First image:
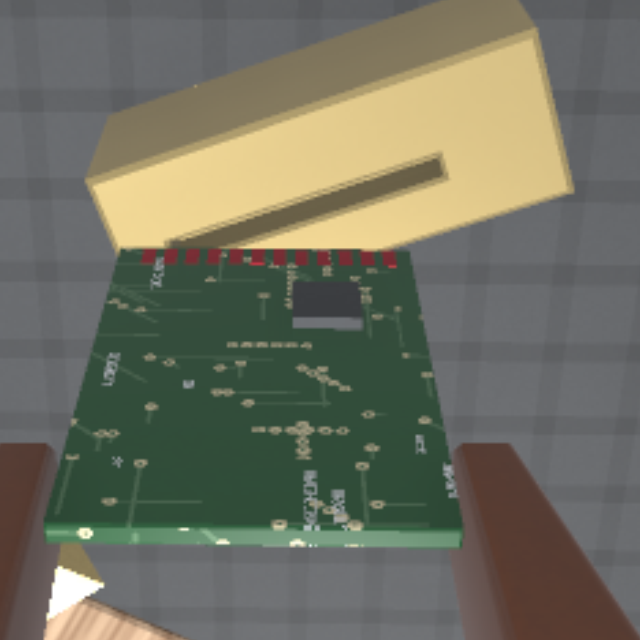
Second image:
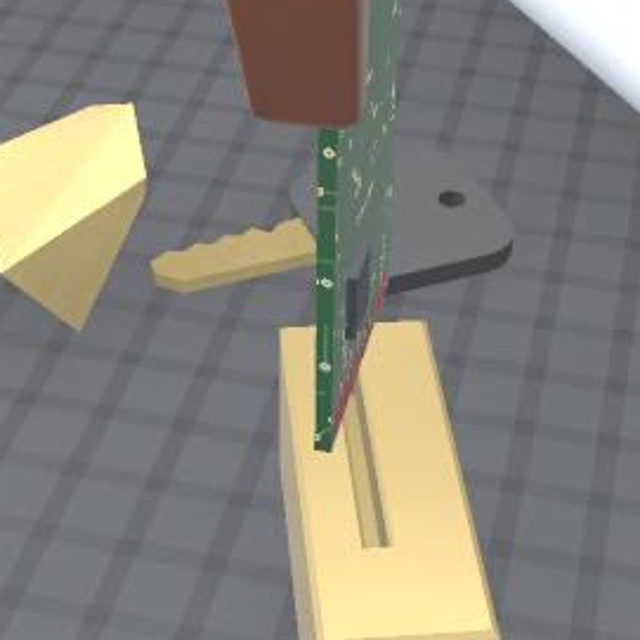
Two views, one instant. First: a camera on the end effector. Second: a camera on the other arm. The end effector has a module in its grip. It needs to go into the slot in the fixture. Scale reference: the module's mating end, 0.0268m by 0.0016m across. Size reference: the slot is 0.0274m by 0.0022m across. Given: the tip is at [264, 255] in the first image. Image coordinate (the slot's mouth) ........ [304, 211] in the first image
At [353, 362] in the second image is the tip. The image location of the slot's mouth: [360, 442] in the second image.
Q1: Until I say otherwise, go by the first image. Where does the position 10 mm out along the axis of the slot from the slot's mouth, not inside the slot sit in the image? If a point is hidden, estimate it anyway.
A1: [305, 250]
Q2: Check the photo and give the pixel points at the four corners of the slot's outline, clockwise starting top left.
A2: [168, 243], [438, 156], [444, 177], [176, 263]
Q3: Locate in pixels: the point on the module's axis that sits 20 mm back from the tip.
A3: [260, 352]
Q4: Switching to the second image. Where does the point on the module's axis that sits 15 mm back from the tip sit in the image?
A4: [357, 242]
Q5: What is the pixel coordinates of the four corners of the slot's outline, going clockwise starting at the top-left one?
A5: [335, 354], [355, 352], [389, 543], [366, 544]
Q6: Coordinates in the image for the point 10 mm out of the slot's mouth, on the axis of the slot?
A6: [363, 367]
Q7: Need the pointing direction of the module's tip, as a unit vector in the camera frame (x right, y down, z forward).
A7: [0.00, 0.82, 0.57]
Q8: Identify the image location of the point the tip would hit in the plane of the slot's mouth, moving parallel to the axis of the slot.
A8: [352, 414]
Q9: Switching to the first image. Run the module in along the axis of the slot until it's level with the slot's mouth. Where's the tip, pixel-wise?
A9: [265, 227]
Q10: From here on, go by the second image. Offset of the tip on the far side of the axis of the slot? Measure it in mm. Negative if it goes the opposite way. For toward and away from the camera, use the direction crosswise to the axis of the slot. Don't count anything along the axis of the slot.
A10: 4.0
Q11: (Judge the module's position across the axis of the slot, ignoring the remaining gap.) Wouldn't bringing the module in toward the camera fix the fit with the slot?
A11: Yes
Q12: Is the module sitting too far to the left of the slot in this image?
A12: Yes
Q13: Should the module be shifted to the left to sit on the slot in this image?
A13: No
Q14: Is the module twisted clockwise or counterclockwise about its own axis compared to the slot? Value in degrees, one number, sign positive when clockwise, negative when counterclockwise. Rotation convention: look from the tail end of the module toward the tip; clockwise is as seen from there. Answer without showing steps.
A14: 19
